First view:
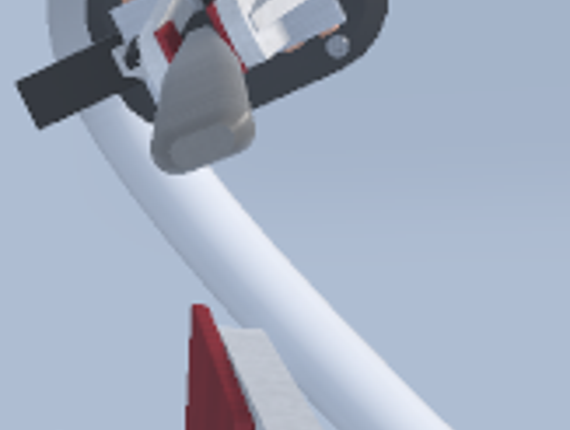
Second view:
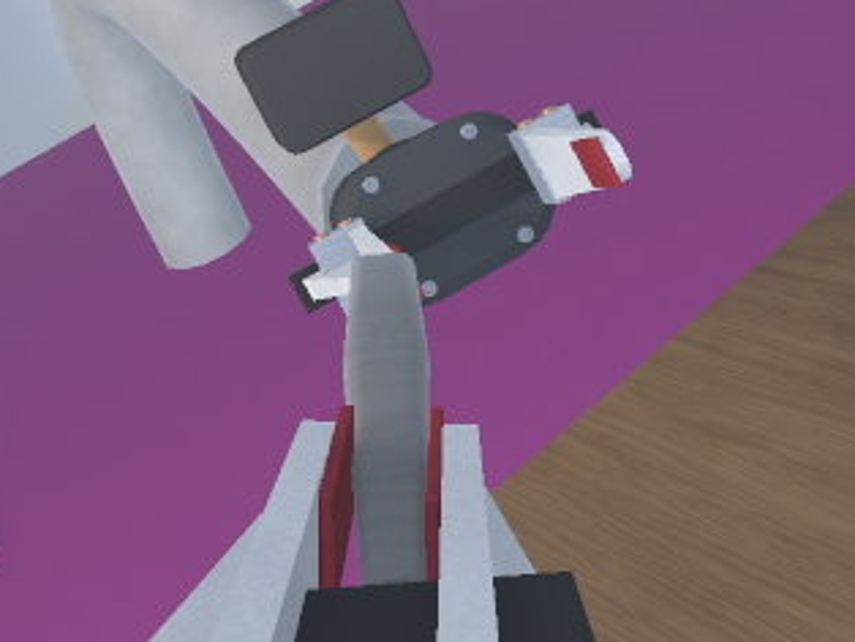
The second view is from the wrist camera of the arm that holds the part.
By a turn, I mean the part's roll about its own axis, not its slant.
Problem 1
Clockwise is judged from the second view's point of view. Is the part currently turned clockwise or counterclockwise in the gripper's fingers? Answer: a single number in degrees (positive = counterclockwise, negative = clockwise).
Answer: 4
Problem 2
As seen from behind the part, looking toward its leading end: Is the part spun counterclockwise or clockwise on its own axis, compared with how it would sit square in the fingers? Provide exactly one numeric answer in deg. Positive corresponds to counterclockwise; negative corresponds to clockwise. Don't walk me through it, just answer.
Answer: 4
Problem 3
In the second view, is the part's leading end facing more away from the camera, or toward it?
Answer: away
